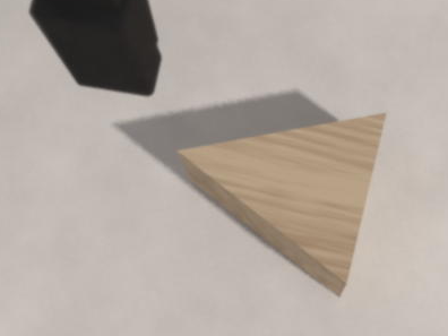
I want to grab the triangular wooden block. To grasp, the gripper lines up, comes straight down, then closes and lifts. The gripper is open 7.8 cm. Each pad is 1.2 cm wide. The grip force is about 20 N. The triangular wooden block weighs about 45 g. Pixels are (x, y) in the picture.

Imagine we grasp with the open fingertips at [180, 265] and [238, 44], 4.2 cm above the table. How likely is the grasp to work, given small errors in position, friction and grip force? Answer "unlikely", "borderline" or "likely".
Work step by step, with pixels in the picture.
Way in: clear.
Between the pads: nothing. They close 0.4 cm short of it.
Answer: unlikely
